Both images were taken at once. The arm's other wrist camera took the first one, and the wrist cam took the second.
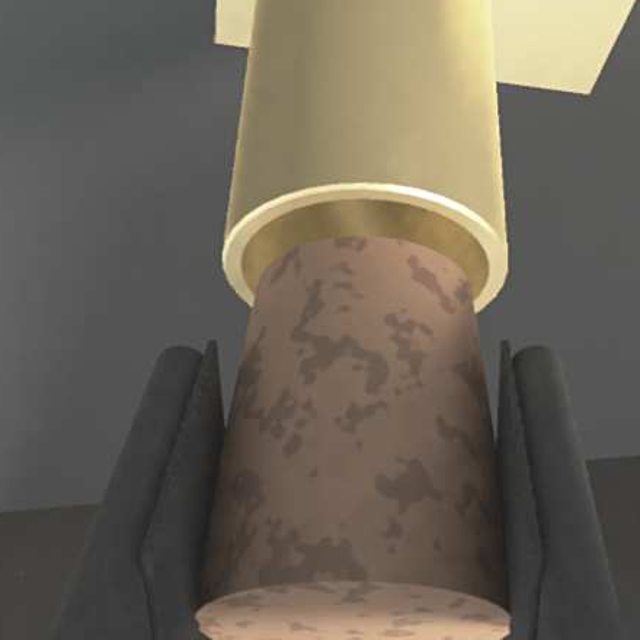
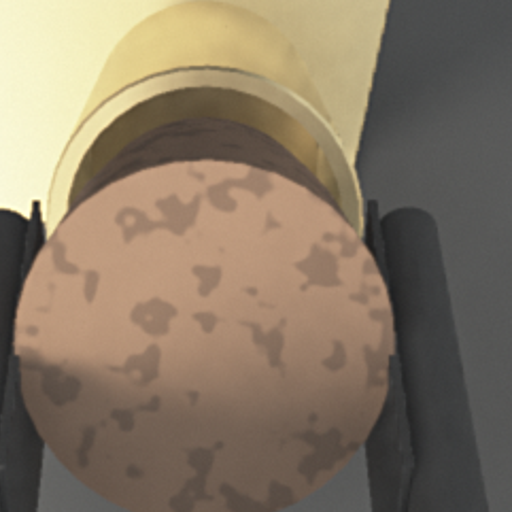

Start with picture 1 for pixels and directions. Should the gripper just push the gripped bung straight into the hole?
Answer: Yes. It's lined up and straight, so push it straight in.
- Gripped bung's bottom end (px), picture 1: (364, 296)
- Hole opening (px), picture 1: (365, 273)
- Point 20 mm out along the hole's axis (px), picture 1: (360, 426)
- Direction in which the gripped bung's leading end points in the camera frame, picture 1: [0.00, -0.81, 0.58]
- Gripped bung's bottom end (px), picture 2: (204, 235)
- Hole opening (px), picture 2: (204, 223)
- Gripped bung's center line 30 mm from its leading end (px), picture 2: (204, 319)
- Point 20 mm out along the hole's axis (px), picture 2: (204, 274)
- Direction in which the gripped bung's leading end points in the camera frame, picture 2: [-0.01, -0.17, 0.99]
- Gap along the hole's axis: 3.5 mm
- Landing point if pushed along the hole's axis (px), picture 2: (204, 227)
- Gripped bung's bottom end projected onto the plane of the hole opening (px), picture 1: (365, 271)
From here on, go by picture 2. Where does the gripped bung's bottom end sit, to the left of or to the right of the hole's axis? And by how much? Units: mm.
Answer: 0.0 mm
